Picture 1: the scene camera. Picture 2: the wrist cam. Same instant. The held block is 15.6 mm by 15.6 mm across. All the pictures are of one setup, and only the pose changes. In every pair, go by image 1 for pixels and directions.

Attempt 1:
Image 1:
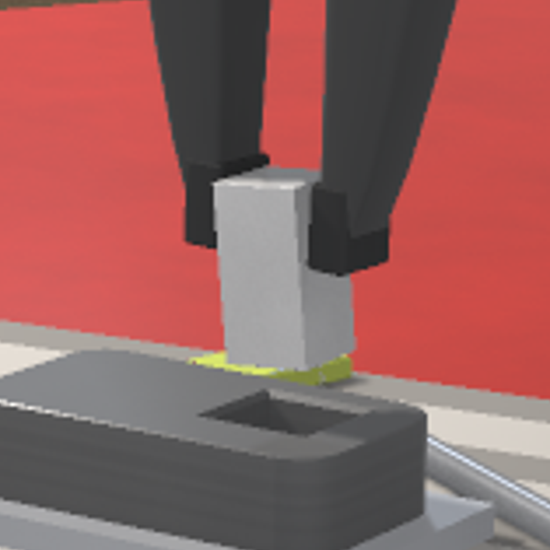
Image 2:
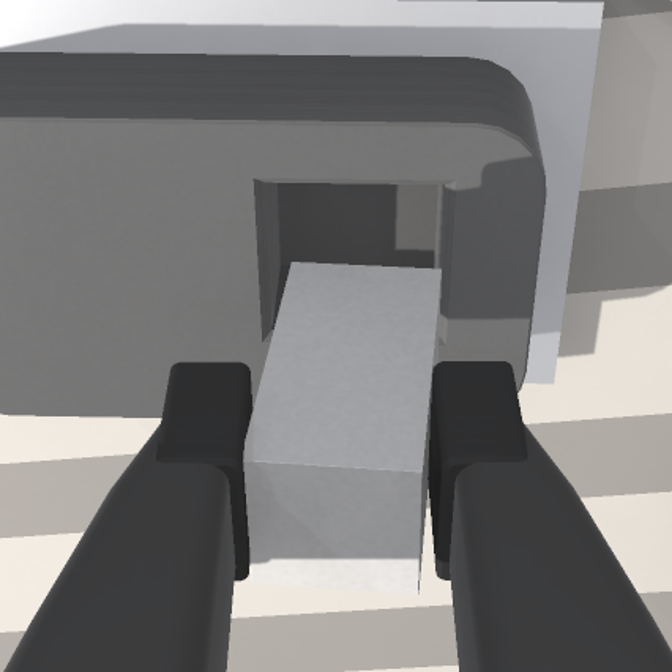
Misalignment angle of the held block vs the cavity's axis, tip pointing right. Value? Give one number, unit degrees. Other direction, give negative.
5

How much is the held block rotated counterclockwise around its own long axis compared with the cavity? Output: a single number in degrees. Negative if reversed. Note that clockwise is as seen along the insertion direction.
1
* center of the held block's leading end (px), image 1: (291, 357)
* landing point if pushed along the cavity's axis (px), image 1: (290, 415)

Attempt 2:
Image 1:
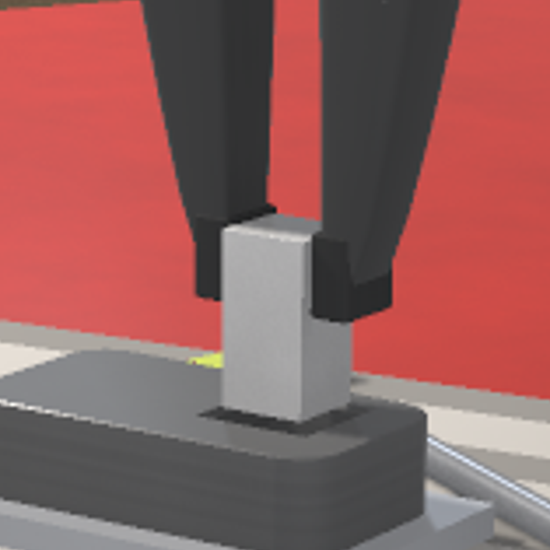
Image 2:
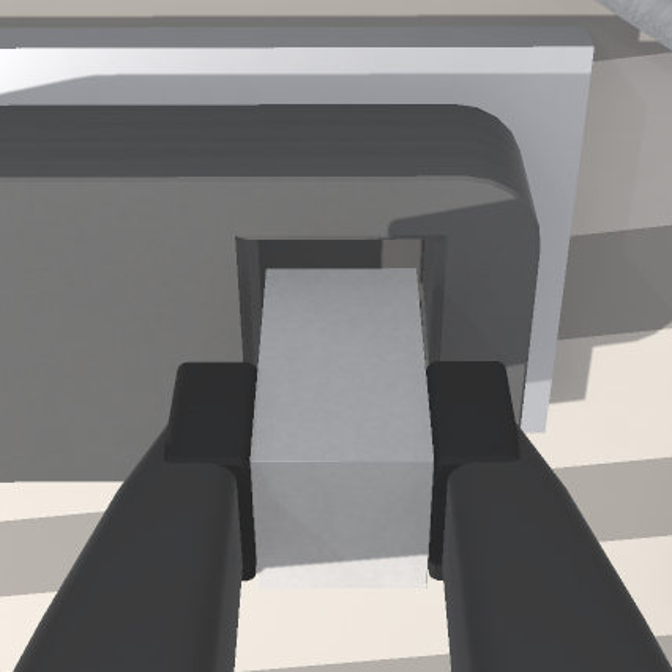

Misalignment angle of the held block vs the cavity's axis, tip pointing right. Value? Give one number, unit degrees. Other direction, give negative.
0

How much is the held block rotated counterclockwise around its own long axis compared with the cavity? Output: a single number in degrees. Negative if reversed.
0
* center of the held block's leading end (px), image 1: (286, 404)
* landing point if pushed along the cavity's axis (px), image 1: (286, 412)

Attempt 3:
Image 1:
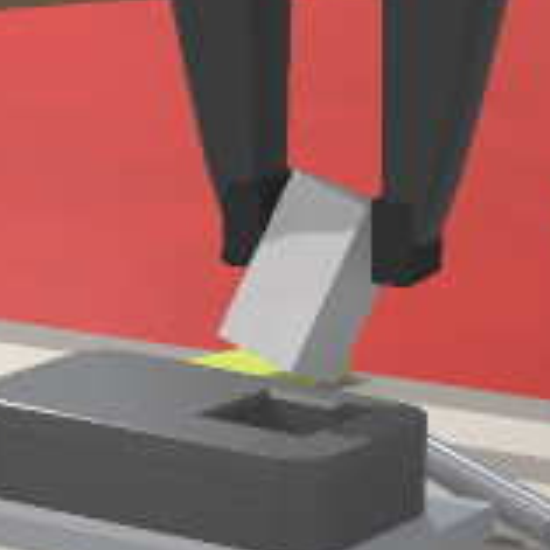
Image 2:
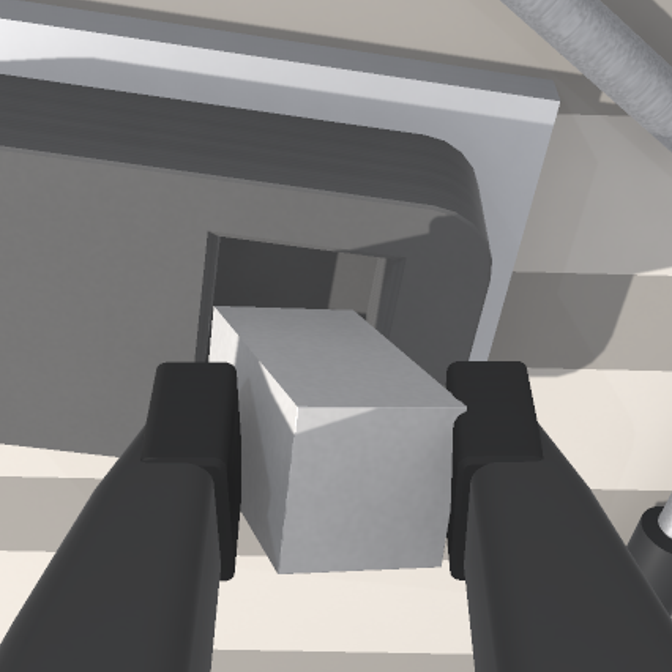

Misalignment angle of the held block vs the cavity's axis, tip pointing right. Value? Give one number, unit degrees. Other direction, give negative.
-24

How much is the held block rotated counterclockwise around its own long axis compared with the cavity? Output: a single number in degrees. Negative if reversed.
-1
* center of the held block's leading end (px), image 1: (276, 359)
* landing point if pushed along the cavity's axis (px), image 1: (276, 411)

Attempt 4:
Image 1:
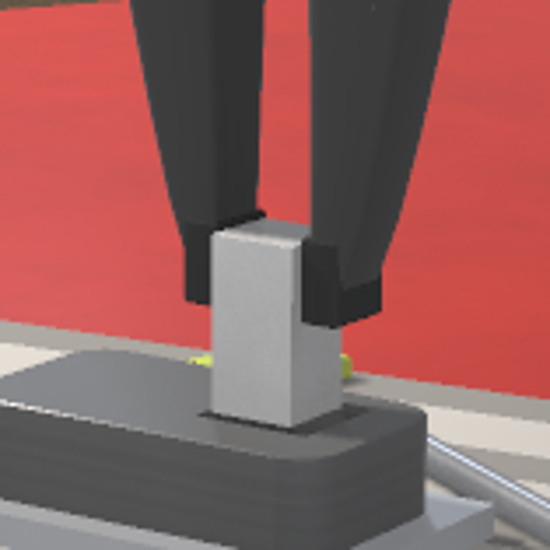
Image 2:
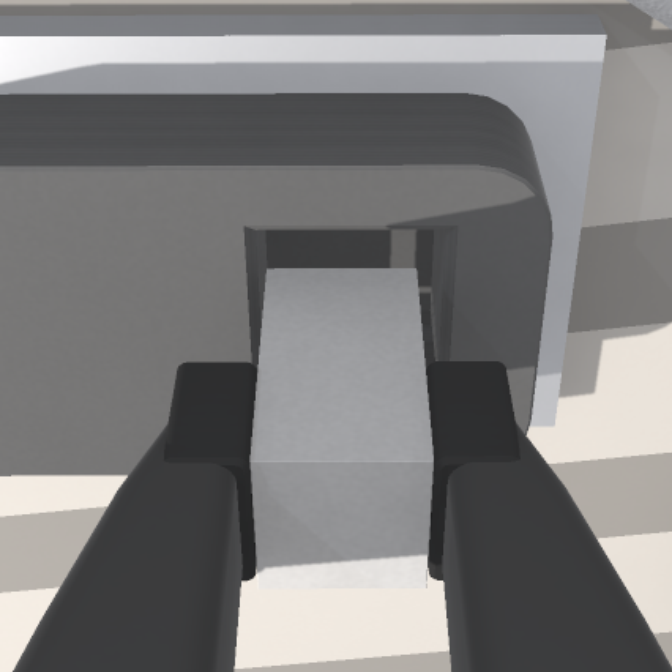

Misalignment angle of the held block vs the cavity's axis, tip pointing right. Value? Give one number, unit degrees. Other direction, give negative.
0

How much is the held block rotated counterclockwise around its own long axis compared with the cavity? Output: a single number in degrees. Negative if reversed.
0
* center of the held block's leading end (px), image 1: (276, 410)
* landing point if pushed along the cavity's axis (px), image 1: (276, 413)

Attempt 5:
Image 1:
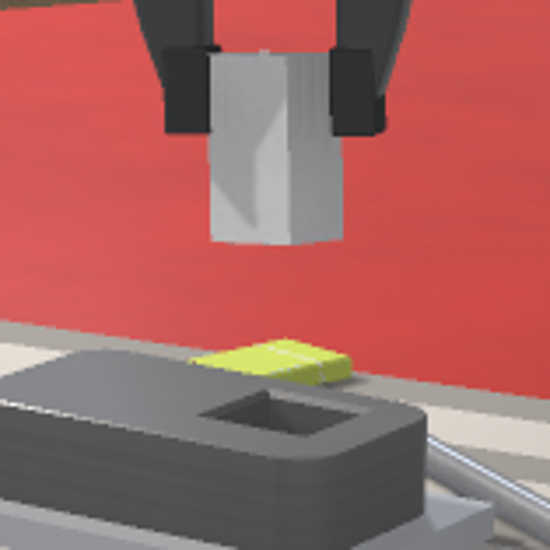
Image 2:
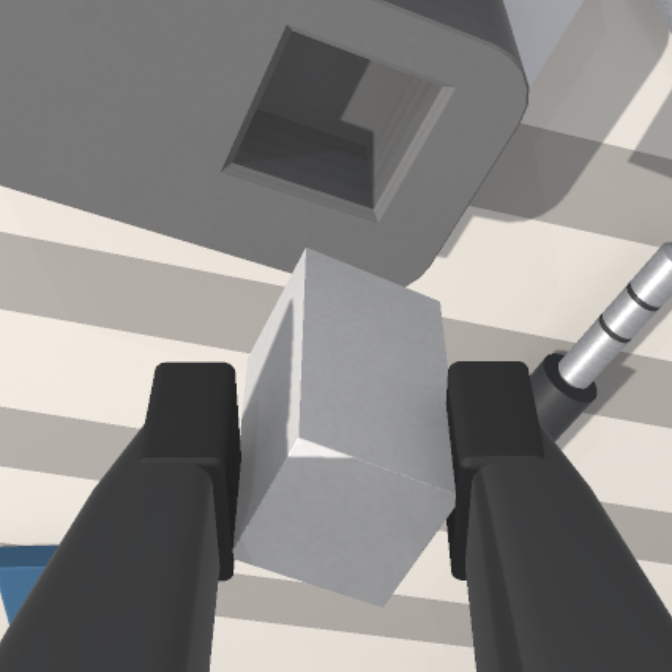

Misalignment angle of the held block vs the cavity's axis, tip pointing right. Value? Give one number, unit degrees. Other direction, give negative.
2

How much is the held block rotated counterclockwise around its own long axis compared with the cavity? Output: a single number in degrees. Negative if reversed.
-1
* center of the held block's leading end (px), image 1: (278, 240)
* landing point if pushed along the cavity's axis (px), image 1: (275, 419)
